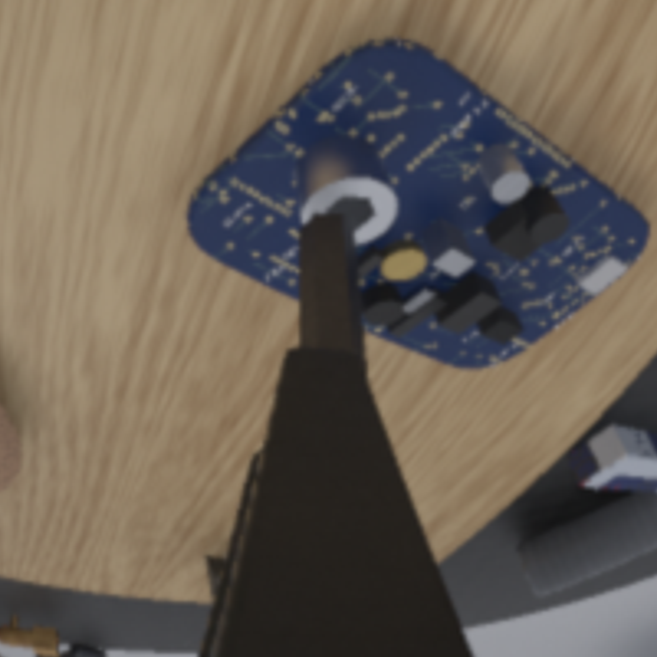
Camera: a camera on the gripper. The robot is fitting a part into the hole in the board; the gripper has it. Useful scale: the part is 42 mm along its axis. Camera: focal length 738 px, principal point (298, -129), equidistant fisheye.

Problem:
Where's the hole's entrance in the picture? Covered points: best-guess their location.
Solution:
(349, 213)
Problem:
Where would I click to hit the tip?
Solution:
(326, 228)
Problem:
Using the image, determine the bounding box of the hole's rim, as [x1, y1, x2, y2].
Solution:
[323, 195, 375, 231]
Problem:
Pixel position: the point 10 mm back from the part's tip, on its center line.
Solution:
(329, 284)
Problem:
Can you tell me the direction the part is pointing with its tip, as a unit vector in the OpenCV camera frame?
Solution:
[0.00, -0.25, 0.97]
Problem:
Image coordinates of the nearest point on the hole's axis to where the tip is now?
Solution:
(354, 233)
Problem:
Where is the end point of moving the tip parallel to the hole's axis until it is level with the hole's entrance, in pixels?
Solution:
(322, 208)
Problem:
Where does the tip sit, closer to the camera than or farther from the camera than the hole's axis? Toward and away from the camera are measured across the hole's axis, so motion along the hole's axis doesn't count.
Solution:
closer
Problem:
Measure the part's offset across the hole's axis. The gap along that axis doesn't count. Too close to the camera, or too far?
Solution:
Too close.
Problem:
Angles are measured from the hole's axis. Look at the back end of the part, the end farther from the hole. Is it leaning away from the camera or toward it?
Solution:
Toward it
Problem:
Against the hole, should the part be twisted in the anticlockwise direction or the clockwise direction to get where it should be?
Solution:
clockwise
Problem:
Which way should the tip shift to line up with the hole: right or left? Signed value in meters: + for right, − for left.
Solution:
0.0032
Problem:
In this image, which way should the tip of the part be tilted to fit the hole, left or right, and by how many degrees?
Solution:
Left, 6 degrees
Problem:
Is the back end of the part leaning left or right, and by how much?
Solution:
Left, 6°
